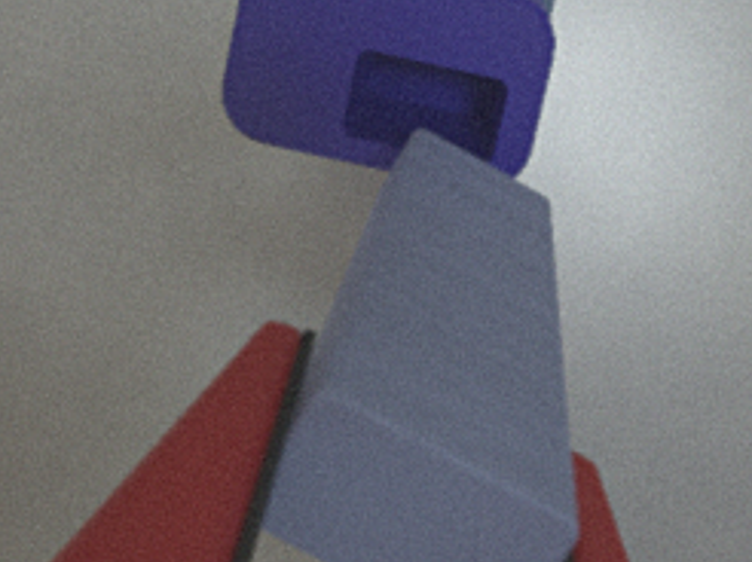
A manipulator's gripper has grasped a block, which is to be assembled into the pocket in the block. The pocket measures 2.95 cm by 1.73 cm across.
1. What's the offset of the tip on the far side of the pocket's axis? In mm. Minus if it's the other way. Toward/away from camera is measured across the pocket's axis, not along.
12
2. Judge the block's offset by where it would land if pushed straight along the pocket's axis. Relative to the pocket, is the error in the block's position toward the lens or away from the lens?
Away from the lens
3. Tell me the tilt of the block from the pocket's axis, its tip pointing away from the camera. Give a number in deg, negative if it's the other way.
-3
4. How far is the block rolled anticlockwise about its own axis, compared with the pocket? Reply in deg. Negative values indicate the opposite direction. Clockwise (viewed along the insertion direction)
-17
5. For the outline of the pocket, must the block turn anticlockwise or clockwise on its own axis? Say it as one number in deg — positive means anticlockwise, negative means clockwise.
17
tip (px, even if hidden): (464, 199)
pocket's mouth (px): (425, 108)
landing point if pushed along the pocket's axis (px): (466, 180)
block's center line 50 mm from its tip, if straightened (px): (449, 339)
